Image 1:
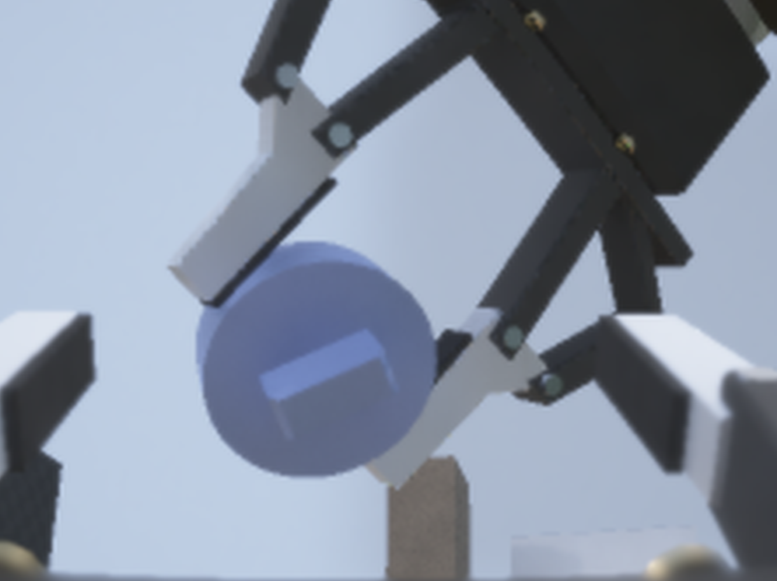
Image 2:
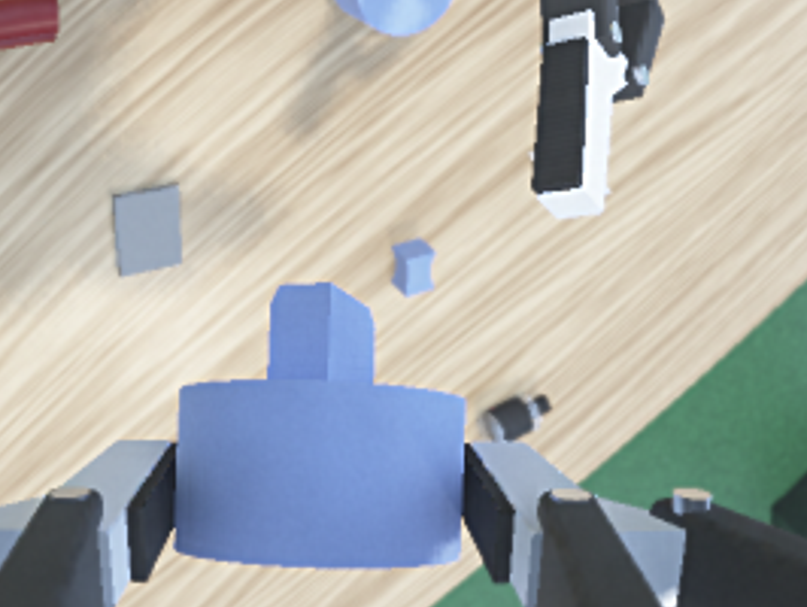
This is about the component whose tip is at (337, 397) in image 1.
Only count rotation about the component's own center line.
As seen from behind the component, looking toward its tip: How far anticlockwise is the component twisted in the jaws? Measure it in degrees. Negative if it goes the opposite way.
20
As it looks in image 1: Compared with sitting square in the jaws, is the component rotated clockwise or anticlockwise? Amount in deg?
clockwise, 20 degrees
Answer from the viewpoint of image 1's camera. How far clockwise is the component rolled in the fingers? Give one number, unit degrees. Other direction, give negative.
20
